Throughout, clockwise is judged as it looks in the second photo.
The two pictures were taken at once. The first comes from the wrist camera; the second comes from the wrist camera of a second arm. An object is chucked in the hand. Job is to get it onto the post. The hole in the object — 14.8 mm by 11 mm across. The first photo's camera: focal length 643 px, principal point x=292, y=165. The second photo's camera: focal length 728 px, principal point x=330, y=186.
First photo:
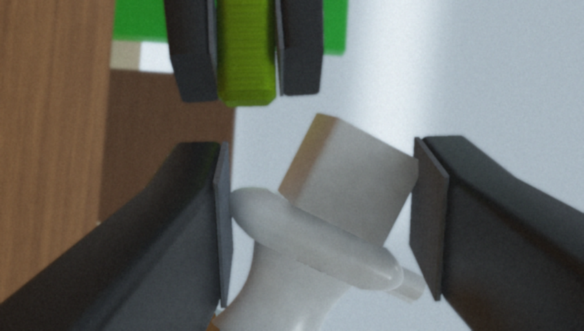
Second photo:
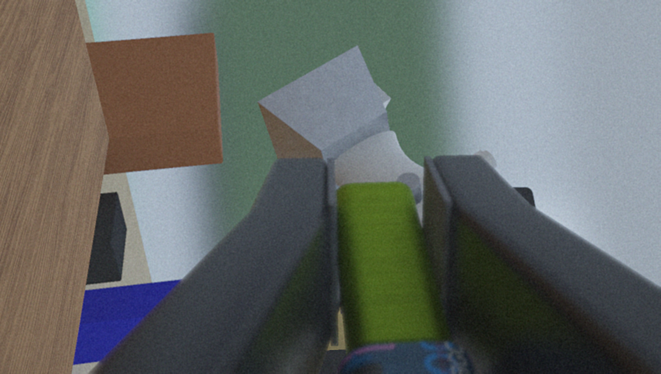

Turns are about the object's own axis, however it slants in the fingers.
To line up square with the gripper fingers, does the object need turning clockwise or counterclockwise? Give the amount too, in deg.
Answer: clockwise, 12°
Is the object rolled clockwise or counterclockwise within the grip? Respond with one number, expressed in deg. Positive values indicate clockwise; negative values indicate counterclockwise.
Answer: -12
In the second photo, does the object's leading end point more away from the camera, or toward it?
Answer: toward
